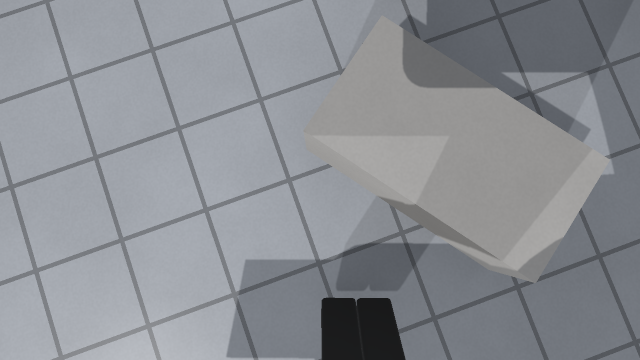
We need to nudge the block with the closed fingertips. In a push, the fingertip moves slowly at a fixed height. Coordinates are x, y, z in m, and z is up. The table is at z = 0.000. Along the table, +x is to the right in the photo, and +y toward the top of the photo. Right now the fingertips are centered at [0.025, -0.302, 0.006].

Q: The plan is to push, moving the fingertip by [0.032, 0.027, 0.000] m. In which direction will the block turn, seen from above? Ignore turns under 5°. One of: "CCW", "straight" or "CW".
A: CCW
